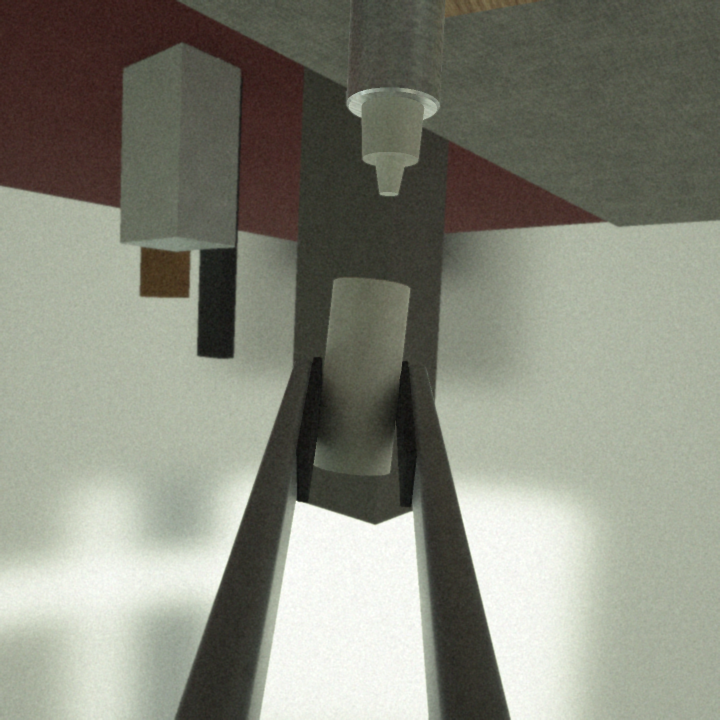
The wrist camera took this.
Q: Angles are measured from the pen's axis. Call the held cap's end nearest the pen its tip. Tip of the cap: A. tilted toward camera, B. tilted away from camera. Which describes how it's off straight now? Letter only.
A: B
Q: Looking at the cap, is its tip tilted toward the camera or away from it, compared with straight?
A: away
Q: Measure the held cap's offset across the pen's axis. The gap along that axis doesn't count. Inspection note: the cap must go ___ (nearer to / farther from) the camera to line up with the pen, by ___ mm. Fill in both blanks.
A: Nearer to, 5.0 mm
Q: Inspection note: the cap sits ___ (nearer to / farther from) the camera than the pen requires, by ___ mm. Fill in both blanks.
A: Farther from, 5.0 mm
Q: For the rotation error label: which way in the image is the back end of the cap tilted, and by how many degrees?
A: Left, 4°
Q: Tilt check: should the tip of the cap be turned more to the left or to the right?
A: left
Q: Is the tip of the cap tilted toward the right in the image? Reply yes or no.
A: yes
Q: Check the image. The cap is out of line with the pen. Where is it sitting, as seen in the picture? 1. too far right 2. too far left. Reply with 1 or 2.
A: 2
